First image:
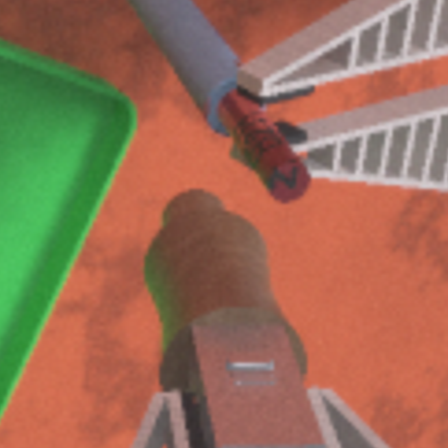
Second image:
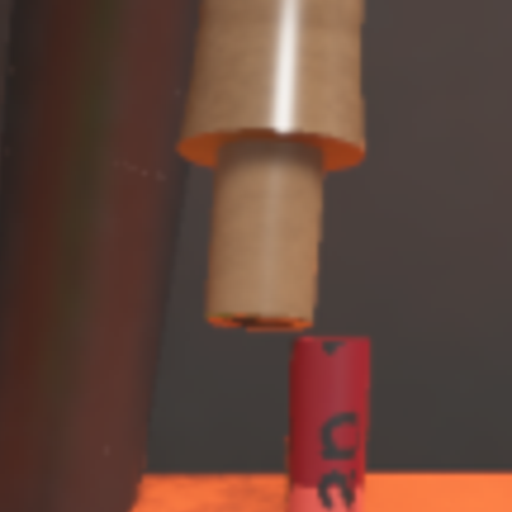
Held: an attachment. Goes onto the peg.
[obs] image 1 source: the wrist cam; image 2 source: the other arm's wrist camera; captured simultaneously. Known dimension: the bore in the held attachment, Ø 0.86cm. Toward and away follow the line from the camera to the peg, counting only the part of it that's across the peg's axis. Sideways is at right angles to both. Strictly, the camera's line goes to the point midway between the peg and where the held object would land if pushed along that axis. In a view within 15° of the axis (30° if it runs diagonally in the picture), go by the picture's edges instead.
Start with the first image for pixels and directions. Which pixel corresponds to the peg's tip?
(289, 182)

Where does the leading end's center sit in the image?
(193, 220)

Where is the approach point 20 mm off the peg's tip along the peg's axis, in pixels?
(325, 233)

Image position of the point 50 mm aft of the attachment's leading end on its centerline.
(229, 358)

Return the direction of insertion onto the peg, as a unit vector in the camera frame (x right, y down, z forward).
[-0.16, -0.62, 0.77]

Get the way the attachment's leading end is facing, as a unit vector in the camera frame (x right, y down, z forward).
[-0.02, -0.58, 0.82]

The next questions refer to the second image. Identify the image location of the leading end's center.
(258, 323)

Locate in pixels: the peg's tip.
(330, 339)

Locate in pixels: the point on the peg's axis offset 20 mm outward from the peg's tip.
(338, 140)

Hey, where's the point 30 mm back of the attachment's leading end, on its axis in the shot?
(276, 63)

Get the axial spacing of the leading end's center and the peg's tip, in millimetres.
1.0 mm

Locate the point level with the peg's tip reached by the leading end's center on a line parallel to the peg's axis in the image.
(258, 332)

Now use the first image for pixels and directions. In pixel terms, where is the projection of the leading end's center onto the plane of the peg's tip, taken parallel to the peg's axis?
(192, 217)

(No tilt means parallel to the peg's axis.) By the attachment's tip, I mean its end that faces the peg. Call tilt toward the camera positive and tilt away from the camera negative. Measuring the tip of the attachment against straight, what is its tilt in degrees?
-7°

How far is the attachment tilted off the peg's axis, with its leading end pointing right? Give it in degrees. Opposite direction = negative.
5

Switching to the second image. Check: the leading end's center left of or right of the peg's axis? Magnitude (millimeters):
Left, 8.1 mm

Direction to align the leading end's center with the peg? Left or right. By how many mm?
Right, 8.1 mm
